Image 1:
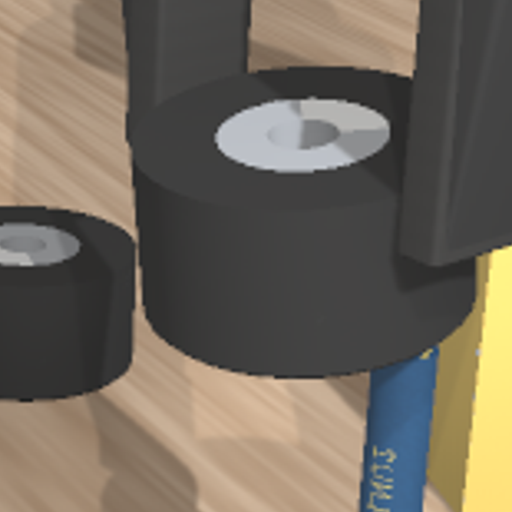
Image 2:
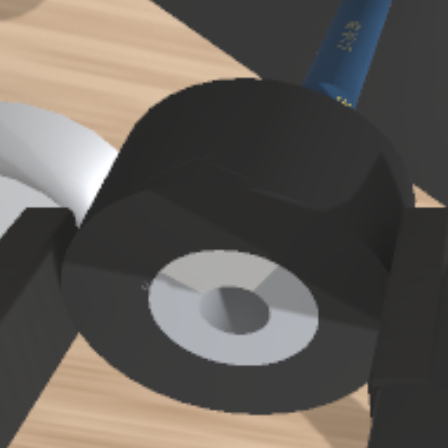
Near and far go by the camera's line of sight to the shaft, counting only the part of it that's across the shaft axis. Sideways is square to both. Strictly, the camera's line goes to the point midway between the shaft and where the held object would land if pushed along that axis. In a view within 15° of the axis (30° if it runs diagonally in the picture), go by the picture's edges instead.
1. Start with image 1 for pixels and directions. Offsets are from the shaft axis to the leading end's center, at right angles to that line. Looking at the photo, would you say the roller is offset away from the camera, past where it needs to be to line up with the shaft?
No
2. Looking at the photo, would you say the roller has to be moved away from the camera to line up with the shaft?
Yes
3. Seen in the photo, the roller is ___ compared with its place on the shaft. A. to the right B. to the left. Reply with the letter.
B
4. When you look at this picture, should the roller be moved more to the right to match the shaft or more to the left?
right
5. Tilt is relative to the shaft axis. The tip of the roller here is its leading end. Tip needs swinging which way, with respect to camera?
Toward the camera.
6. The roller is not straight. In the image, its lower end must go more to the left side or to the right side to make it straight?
left
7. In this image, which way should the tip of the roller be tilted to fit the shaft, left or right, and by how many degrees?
Left, 6 degrees
